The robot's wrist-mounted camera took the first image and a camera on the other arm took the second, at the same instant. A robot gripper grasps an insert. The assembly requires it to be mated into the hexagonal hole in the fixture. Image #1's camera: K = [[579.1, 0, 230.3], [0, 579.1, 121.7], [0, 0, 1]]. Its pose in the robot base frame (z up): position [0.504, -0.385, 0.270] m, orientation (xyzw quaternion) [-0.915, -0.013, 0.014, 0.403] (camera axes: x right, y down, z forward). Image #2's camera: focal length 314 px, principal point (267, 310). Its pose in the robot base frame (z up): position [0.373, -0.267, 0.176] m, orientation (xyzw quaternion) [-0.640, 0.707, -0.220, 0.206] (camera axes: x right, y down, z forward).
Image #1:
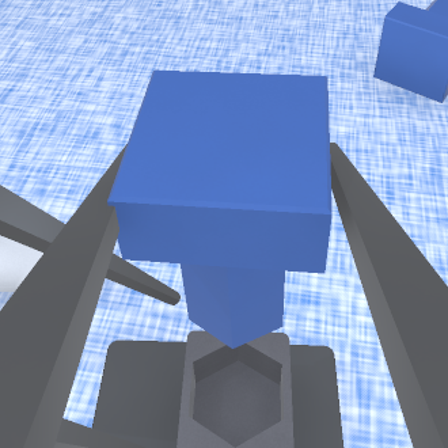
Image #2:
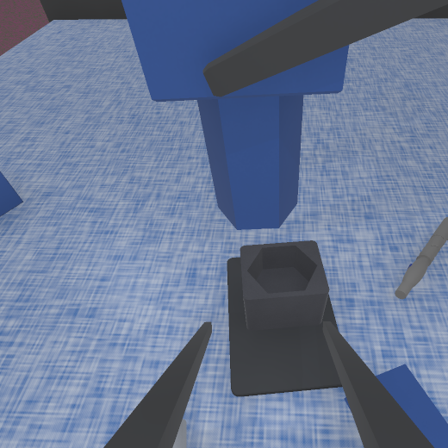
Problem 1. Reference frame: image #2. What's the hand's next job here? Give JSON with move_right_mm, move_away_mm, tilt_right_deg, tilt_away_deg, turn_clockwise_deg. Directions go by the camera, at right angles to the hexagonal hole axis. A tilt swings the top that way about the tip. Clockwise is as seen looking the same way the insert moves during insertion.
{"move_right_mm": 13.2, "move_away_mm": 1.0, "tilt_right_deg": 1, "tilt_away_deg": 1, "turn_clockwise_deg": -4}
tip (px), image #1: (238, 299)
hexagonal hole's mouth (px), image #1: (236, 389)
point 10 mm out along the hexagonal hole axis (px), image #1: (236, 378)
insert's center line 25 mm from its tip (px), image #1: (235, 257)
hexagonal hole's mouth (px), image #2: (282, 268)
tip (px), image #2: (257, 205)
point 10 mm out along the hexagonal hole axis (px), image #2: (282, 256)
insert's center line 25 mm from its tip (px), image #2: (254, 155)
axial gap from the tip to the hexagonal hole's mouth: 44.9 mm
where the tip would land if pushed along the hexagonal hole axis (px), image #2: (260, 269)
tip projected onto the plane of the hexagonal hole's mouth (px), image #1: (238, 356)
